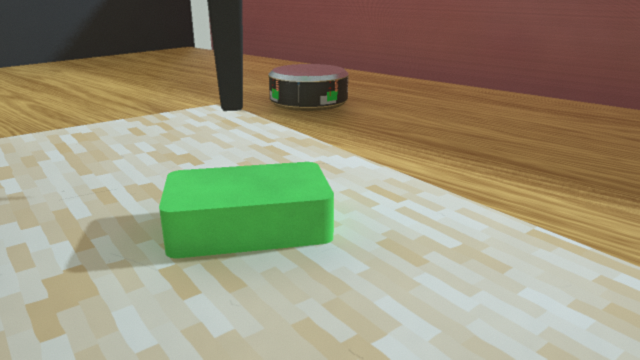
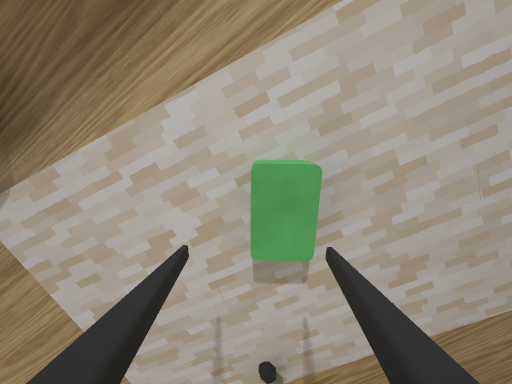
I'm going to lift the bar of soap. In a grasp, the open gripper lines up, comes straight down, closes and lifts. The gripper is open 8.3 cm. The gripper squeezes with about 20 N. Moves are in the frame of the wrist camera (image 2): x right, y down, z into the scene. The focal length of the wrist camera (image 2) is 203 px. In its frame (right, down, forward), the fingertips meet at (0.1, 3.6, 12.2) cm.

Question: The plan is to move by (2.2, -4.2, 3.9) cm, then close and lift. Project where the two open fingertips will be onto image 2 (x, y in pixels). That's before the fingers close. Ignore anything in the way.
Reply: (232, 183) and (336, 184)

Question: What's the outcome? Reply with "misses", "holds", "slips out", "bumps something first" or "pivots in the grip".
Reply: holds

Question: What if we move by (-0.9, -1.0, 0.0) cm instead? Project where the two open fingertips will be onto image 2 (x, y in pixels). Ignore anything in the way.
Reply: (173, 233) and (310, 235)

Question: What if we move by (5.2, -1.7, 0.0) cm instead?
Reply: (274, 223) and (412, 225)

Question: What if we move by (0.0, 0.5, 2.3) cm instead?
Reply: (198, 248) and (314, 250)

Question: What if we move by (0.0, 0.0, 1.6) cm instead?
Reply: (196, 244) and (317, 245)

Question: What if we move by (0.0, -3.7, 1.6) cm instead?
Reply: (196, 189) and (317, 191)

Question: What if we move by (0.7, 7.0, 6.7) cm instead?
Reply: (219, 305) and (308, 306)

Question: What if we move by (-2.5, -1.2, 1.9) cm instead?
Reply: (161, 226) and (280, 227)

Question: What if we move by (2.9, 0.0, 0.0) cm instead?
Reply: (236, 251) and (374, 252)
